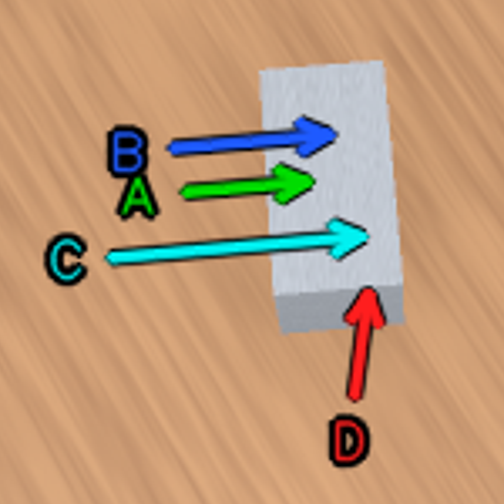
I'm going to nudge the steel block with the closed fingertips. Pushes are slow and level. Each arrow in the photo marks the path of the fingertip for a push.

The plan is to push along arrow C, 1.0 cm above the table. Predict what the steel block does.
It slides, and turns counterclockwise by about 45° (seen from above).
